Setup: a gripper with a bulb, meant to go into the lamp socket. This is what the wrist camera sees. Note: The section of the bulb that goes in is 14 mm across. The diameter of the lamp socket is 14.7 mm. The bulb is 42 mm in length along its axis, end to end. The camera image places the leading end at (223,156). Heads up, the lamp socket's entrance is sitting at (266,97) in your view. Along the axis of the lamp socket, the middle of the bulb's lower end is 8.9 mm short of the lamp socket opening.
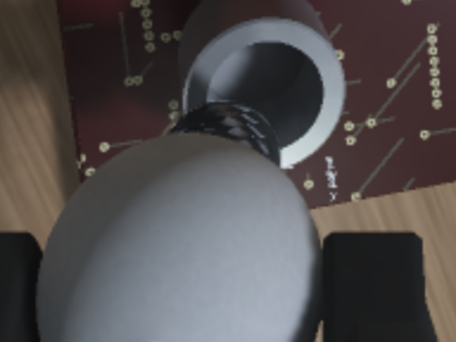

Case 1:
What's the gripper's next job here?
Tilt the bulb's tail end 10° right and 10° farther from the camera, pivoting on its leading end. Move the bulb 0.006 m right and 0.001 m closer to the camera. Then push it straight in.

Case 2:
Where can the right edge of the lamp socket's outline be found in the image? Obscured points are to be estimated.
(322,81)

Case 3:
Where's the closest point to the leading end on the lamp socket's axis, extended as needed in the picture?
(275,130)

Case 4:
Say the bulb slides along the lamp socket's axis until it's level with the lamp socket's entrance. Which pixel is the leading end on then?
(217,121)

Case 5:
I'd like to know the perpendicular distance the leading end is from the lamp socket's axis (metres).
0.007
